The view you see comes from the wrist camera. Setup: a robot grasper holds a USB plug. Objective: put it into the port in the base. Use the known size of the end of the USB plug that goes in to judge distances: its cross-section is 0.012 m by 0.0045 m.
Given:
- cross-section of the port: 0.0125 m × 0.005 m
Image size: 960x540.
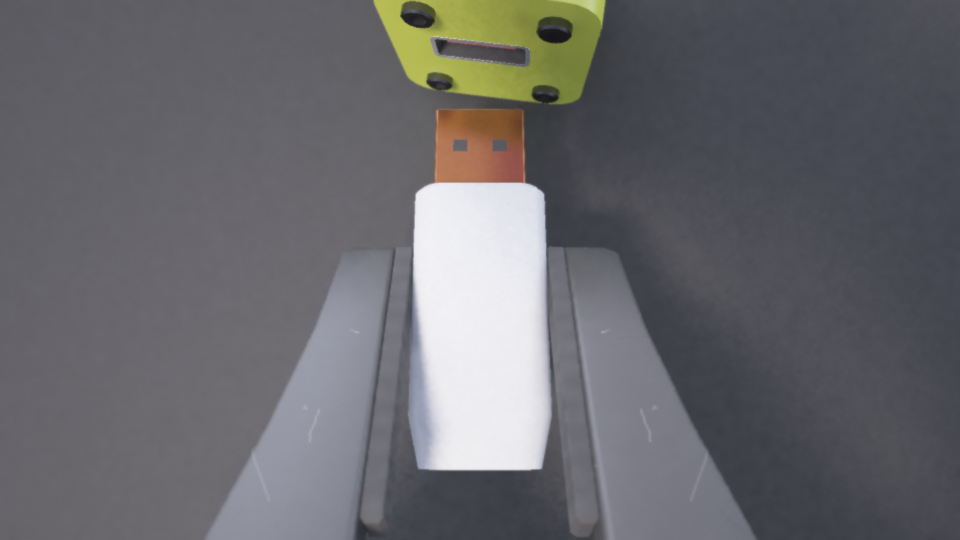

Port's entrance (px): [480, 52]
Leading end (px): [479, 117]
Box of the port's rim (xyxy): [434, 38, 525, 64]
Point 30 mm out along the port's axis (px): [448, 264]
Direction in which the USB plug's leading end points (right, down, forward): [0.00, -0.96, 0.29]
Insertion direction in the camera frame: [0.15, -0.99, 0.06]
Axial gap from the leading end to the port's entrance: 8.7 mm
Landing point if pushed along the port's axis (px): [488, 58]
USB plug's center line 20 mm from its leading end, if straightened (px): [459, 256]
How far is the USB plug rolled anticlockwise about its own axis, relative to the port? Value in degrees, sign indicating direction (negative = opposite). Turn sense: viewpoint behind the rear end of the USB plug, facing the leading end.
-2.5
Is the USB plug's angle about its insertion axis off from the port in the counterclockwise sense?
No.
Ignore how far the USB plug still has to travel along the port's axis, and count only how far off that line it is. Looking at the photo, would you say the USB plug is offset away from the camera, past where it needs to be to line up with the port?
Yes
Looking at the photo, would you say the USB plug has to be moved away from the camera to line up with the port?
No
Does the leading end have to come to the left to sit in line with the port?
Yes
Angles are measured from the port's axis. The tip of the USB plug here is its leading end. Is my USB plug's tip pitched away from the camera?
Yes.
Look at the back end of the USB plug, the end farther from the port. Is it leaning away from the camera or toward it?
Toward it
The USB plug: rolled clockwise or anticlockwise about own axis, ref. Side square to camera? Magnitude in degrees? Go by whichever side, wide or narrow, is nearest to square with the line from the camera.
0.0 degrees
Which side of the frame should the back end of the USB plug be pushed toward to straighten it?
Left
